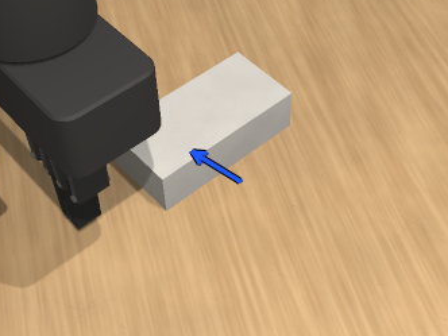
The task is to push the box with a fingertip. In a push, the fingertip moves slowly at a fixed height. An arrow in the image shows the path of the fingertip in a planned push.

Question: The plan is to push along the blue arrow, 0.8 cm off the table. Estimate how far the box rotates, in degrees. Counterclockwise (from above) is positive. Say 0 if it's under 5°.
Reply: -18
